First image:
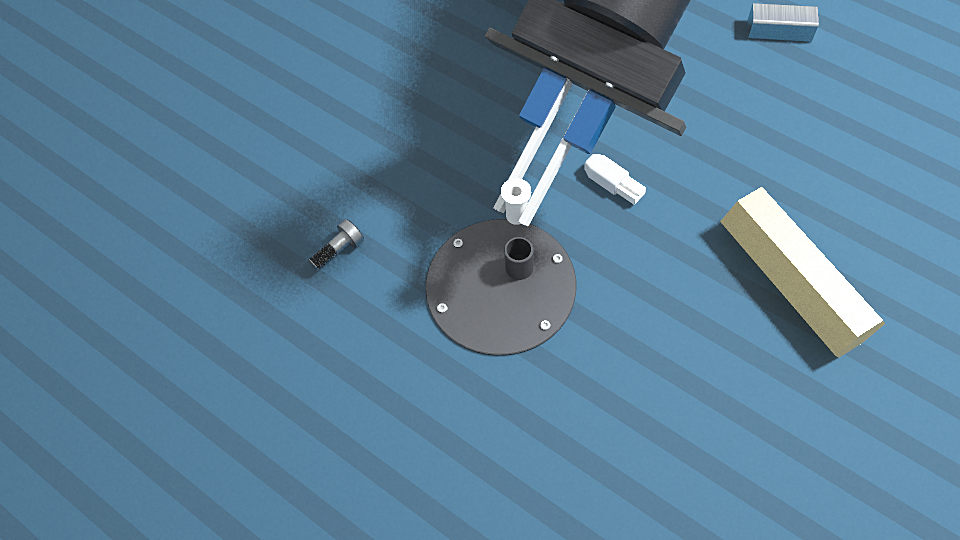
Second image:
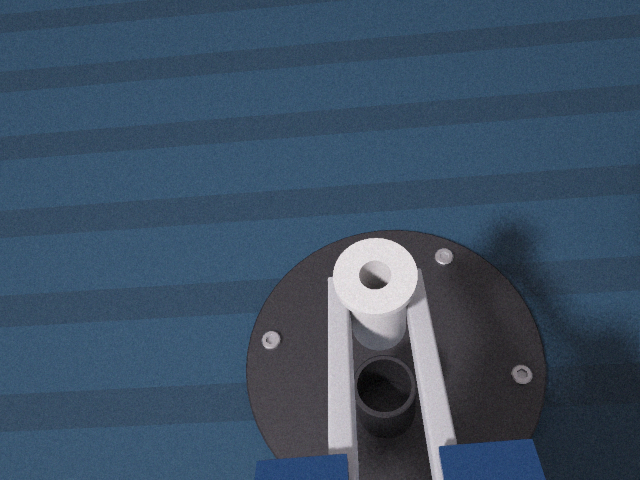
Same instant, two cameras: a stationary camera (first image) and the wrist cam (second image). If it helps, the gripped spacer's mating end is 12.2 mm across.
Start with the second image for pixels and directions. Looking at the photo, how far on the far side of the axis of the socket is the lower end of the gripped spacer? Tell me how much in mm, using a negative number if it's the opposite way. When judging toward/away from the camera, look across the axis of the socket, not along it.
0.9
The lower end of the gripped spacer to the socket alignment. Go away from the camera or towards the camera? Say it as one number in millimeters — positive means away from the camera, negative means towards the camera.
-0.9
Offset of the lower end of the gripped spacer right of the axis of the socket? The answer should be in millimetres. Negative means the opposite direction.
-0.1
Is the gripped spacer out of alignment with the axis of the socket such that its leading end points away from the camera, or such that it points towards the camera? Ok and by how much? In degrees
0°
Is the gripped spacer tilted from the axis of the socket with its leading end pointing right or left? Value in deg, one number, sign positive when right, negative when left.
0
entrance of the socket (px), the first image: (518, 249)
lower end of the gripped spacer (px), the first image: (516, 215)
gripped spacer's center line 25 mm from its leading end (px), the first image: (516, 191)
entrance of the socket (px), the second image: (384, 385)
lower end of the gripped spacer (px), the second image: (379, 324)
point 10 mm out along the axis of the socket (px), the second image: (383, 373)
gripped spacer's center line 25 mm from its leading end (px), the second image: (375, 276)
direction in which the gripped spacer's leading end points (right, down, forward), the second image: [0.10, 0.49, 0.87]
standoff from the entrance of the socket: 41.9 mm
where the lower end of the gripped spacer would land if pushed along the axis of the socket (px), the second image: (383, 382)
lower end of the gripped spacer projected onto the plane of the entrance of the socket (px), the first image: (518, 250)
